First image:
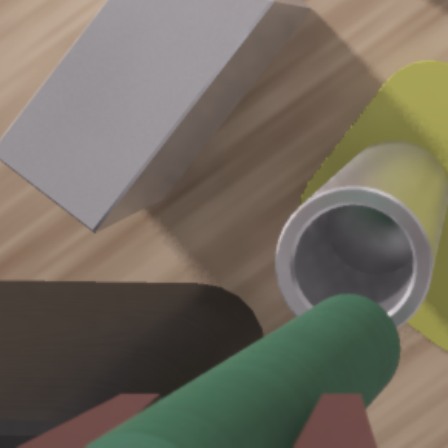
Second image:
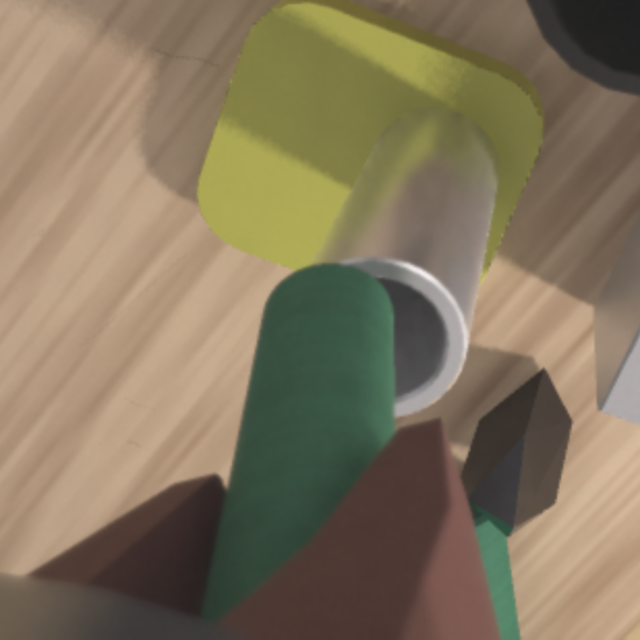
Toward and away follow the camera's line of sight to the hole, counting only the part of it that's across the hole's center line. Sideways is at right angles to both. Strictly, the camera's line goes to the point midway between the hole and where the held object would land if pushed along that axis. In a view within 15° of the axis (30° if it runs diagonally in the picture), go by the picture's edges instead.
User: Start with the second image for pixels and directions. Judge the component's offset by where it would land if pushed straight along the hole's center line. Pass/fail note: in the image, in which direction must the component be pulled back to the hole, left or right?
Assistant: Right

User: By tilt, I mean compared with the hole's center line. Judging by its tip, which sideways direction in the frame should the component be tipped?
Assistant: Right

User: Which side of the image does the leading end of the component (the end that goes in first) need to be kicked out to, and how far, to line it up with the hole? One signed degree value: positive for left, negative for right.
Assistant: -10°

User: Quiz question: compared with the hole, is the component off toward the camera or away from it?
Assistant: Toward it
